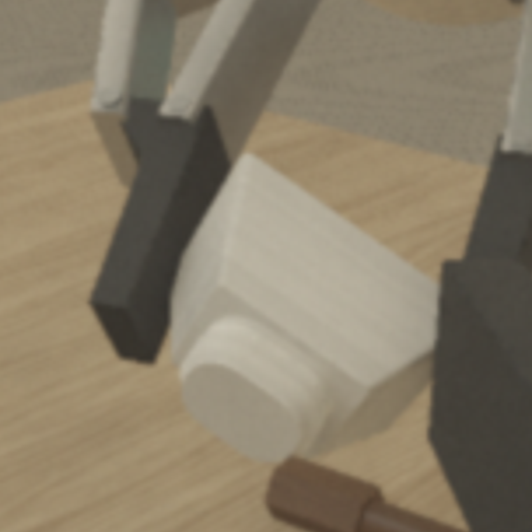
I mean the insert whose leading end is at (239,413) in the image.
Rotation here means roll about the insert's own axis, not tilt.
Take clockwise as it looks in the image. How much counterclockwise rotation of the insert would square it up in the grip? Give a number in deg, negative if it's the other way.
31
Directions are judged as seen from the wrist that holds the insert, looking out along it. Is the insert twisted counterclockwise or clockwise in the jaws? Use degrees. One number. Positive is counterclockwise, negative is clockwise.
31
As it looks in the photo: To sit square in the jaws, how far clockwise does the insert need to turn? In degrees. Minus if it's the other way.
-31
